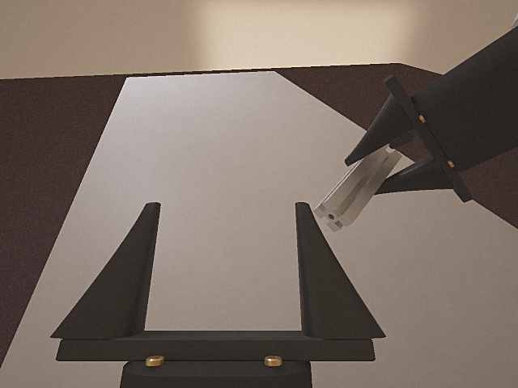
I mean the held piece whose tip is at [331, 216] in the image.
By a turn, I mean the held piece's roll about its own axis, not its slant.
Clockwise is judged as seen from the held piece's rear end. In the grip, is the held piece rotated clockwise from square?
Yes
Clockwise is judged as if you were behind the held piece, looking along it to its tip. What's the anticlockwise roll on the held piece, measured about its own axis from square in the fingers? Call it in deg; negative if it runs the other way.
-16
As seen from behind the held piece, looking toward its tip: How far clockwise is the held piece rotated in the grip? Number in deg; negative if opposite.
16
